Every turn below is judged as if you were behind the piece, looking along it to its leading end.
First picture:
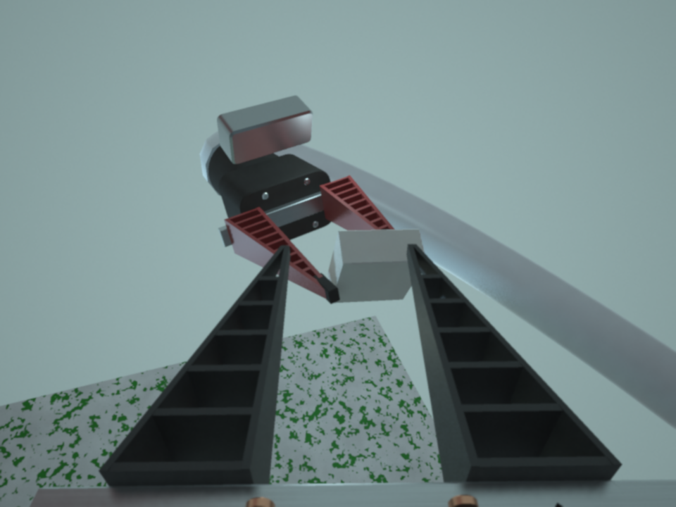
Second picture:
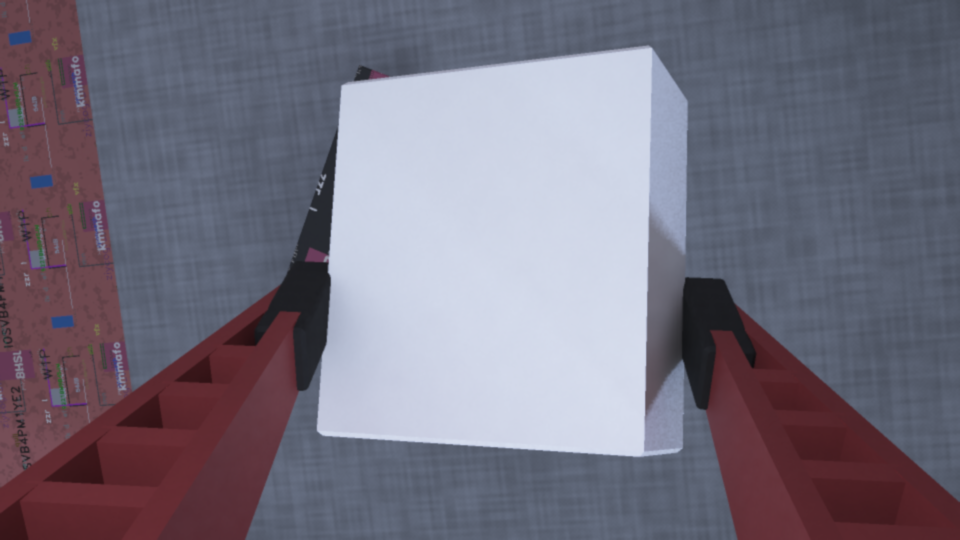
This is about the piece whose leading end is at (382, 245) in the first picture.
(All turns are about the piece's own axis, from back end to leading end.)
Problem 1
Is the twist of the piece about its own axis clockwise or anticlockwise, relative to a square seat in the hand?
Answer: Anticlockwise
